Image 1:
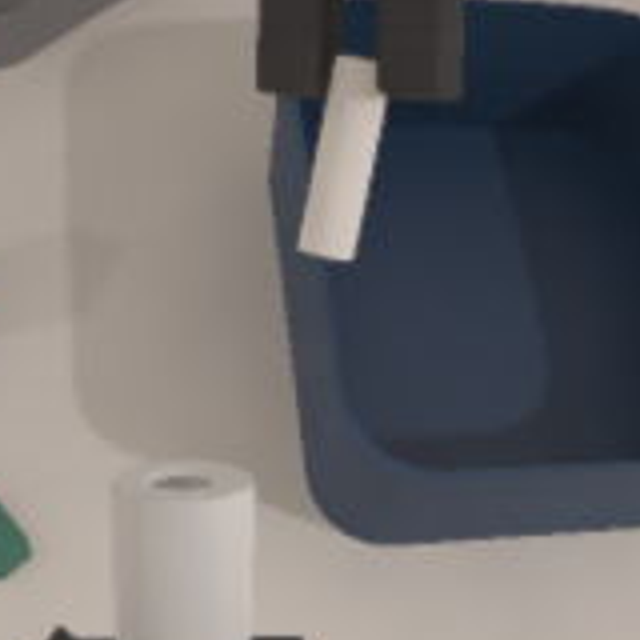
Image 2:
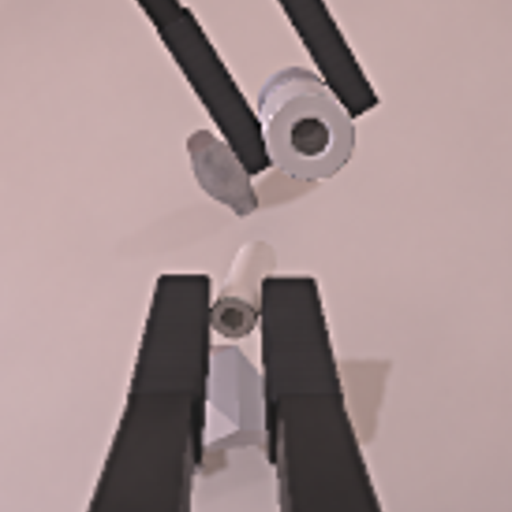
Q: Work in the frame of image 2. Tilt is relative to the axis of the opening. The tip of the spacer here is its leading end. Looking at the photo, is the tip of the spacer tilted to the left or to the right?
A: To the right.
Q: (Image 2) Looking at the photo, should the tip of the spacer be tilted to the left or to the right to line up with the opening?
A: To the left.
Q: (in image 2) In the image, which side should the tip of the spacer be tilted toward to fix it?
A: Left
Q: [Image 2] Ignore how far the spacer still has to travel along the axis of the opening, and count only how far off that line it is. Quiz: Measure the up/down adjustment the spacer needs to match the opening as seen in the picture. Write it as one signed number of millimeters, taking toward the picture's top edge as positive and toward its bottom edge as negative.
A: +17.0 mm
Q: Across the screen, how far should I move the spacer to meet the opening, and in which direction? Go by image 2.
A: 12.6 mm to the right
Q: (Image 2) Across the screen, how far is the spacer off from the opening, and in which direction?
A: 12.6 mm to the left
